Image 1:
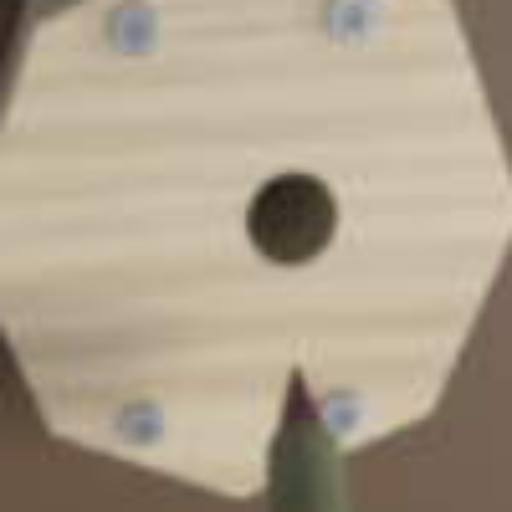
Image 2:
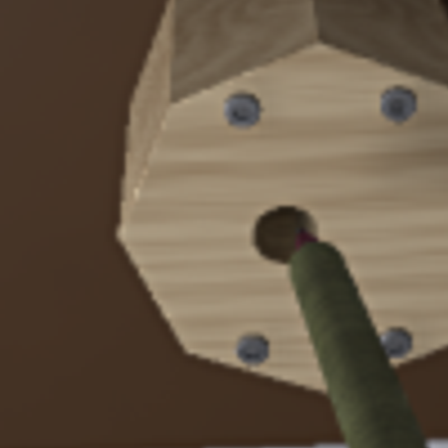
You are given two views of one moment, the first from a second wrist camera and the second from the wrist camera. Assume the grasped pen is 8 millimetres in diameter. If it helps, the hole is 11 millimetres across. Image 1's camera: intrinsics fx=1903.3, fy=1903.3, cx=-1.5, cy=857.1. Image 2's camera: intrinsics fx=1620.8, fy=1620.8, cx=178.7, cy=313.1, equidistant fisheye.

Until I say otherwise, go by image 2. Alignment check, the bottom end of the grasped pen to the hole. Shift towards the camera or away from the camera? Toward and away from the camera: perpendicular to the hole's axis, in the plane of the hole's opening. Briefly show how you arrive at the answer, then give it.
Image 2: leading end at (301, 229), hole at (285, 235)
Image 1: leading end at (295, 369), hole at (291, 219)
Let g be the gap along the axis, d the offset away from image 2's camera, and s the offset to the right in image 2
s ≈ 2.5 mm
In image 2 it looks -0.7 mm out along the axis: 0.52 g + 0.86 d - 0.01 s = -0.7
In image 1 it looks 13.6 mm out along the axis: 0.22 g - 0.84 d - 0.5 s = 13.6
Solving: g = 19.5 mm, d = -12.6 mm
Answer: away
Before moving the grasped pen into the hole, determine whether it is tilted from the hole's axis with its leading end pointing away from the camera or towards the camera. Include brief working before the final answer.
If it were straight, the grasped pen would be seen about 31° from end-on
It's seen about 18° from end-on
Its back end leans 31 - 18 = 13° towards the camera, so its leading end points away from the camera
Answer: away
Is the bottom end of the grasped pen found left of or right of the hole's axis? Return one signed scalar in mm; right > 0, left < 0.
2.5
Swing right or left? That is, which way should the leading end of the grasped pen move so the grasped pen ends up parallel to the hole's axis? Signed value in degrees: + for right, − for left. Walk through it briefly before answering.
Leading end at (301, 229)
50 mm back along its center line: (349, 351)
If it were straight, that would be at (320, 436)
The difference has a component of 35.1 px right
At about 8.18 px/mm, that's 35.1 / 8.18 = 4.3 mm
Its back end leans asin(4.3 / 50) = 5° that way, so its leading end points left
Answer: 5
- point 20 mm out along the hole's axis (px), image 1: (314, 253)
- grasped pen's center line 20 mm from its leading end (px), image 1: (303, 461)
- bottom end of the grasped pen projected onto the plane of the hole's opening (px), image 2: (295, 166)
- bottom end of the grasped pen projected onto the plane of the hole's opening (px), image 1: (275, 328)
